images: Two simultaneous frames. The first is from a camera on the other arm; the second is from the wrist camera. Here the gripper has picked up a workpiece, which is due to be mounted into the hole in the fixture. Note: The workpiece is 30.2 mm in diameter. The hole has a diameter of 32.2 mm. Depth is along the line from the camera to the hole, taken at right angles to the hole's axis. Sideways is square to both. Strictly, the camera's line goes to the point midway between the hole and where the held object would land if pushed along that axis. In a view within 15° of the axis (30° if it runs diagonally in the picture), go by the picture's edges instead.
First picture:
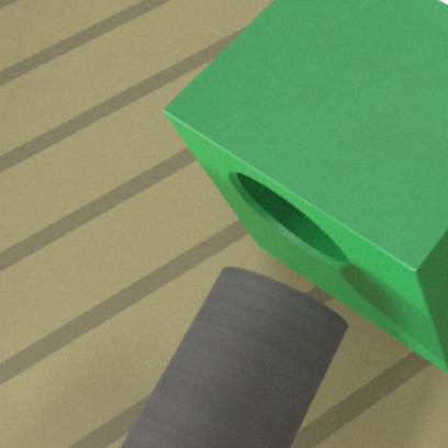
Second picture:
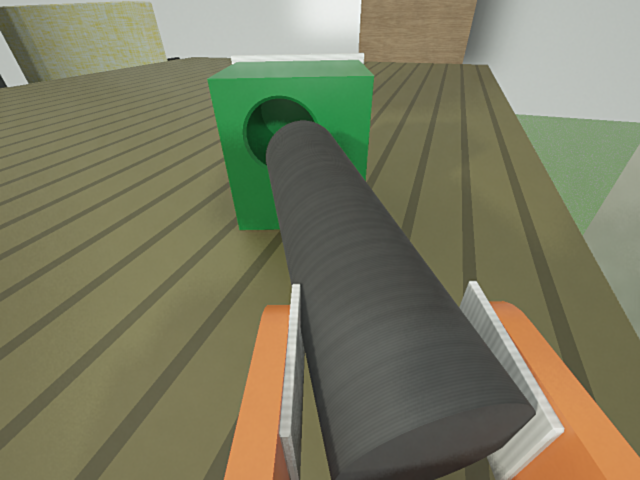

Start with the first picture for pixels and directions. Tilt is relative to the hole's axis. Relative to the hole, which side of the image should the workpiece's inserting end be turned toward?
Right
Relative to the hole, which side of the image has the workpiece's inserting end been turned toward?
Left
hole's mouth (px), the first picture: (289, 222)
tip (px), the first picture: (285, 299)
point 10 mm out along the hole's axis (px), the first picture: (259, 257)
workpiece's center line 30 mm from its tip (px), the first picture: (215, 432)
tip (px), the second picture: (302, 157)
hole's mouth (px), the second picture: (282, 137)
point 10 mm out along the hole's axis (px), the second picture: (279, 145)
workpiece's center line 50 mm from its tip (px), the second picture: (332, 225)
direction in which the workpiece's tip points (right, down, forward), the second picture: [-0.22, -0.60, 0.77]
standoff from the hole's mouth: 14 mm
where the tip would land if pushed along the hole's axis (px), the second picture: (303, 146)
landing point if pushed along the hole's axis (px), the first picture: (325, 250)
